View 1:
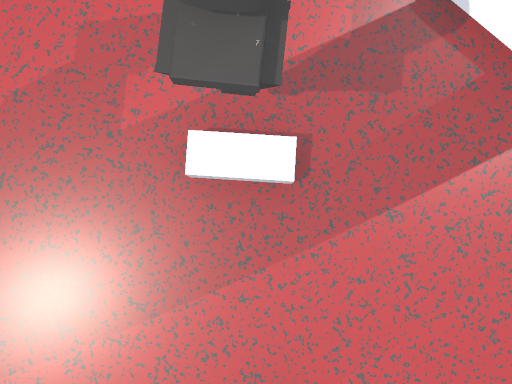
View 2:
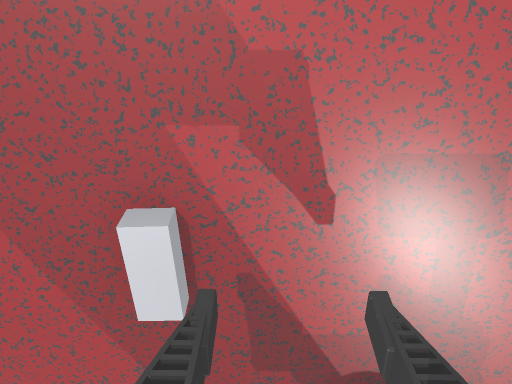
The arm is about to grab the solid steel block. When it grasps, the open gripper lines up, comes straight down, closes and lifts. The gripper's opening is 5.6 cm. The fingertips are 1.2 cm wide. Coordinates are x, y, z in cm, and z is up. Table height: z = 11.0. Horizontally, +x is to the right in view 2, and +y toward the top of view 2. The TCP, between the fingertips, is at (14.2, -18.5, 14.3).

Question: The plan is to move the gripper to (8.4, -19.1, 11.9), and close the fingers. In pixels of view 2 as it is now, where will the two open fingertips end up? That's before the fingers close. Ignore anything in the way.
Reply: (91, 274) and (218, 276)

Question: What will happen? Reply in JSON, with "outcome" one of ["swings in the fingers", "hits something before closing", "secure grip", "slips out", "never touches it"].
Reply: {"outcome": "secure grip"}
